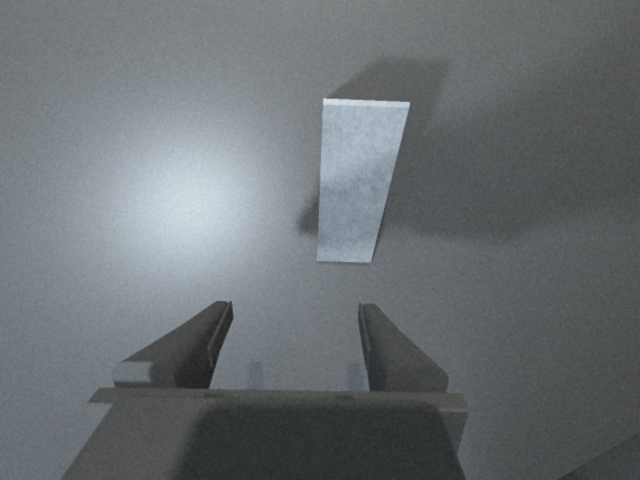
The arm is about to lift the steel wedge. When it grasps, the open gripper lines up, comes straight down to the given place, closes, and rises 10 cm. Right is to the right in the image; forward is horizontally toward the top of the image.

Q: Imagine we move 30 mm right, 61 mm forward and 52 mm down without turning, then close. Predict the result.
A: It's held firmly, and lifts cleanly.
